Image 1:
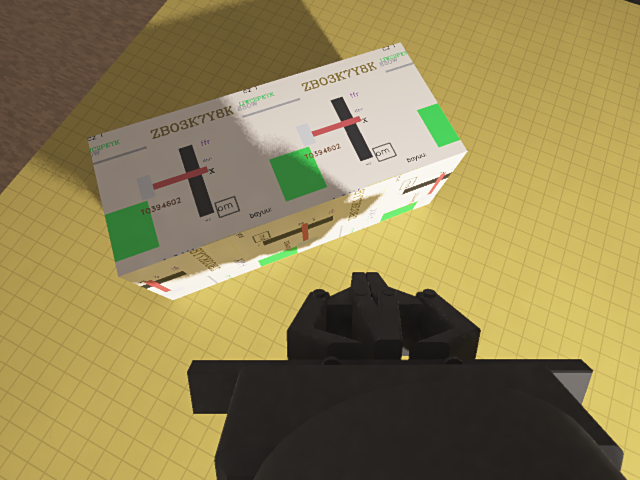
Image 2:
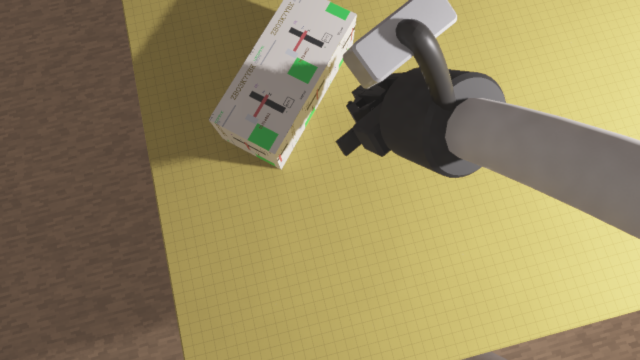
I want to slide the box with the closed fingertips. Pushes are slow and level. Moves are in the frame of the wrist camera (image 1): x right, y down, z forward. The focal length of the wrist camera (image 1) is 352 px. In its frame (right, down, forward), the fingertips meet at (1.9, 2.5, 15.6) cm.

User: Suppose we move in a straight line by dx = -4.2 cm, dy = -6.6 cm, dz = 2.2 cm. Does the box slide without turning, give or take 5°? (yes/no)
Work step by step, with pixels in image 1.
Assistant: The push goes from (364, 295) to (274, 157).
In image 1, it goes mostly up.
The center of mass is at (282, 175). Projected to the push's height, it's at (280, 163).
The push's line passes through the center of mass.
Pushing up, through the center of mass, slides it with almost no turn.
Answer: yes
